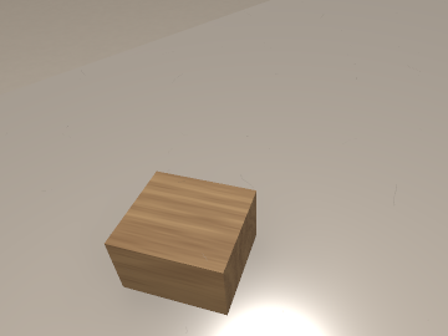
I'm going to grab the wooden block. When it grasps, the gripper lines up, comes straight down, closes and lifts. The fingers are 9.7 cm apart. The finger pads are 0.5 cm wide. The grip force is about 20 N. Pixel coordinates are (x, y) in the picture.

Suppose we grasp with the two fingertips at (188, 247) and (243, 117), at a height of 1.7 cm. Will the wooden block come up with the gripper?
No
